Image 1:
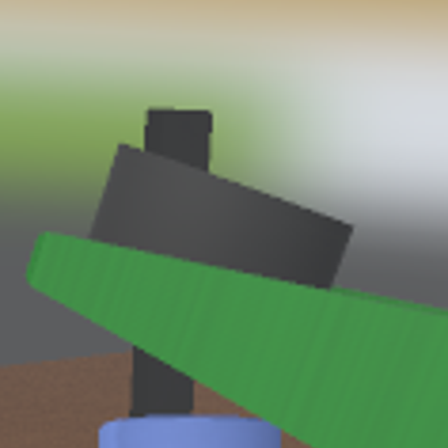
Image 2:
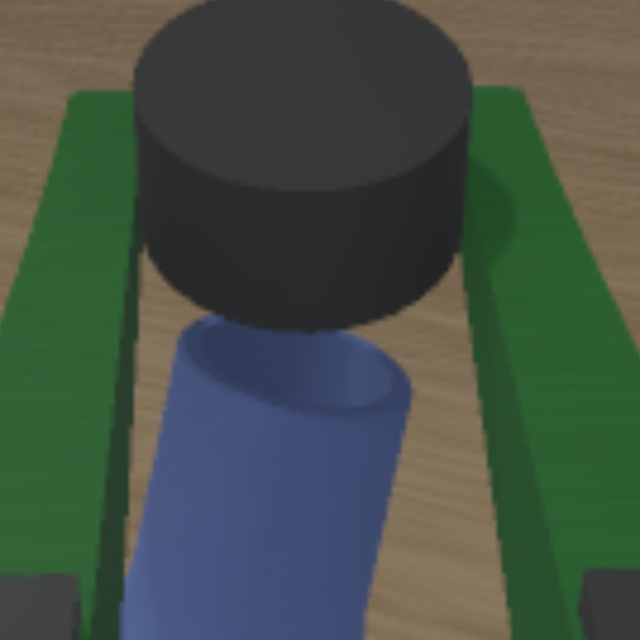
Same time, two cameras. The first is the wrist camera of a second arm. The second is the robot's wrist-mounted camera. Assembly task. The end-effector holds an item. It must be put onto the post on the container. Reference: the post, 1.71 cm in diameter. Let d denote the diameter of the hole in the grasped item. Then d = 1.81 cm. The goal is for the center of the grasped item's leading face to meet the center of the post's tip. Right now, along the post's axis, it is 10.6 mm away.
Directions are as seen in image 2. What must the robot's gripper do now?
Swing the item's rear end 8.4° to the right and 24.4° further from the camera, pivoting on its leading end. Move the item 1.8 mm to the right and 0.9 mm further from the camera. Then slide it straight on.
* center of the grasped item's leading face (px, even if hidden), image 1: (192, 310)
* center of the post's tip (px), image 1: (190, 426)
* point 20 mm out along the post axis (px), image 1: (189, 216)
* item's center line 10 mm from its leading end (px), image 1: (229, 206)
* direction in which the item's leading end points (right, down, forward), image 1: [-0.33, 0.92, 0.23]
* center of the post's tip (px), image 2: (296, 360)
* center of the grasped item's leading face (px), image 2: (300, 216)
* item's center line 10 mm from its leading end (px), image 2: (301, 102)
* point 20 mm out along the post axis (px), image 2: (353, 89)
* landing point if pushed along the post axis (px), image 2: (270, 358)
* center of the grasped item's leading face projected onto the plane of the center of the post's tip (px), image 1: (192, 423)
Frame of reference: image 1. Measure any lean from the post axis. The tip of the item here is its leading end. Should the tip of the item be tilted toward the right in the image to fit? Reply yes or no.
yes
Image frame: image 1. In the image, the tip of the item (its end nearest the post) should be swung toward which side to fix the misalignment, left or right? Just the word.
right
